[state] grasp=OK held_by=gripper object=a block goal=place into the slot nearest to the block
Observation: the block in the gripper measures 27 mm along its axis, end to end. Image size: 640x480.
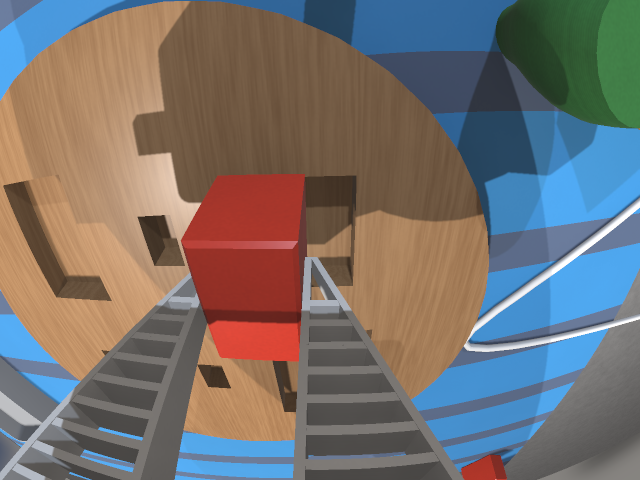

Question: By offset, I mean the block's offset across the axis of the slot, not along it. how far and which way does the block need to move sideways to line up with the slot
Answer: 12.5 mm right
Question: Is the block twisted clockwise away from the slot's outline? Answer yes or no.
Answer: Yes
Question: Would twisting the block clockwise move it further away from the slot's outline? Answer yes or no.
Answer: Yes
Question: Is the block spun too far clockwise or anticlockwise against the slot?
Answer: clockwise
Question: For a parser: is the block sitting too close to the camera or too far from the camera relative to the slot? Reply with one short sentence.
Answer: It is too close to the camera.
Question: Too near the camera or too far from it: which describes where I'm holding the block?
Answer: Too near the camera.
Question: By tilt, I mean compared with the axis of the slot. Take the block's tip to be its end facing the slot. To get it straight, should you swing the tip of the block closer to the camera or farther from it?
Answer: farther
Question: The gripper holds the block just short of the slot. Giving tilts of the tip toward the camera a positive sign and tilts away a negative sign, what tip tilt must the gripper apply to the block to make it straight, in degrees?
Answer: -2°
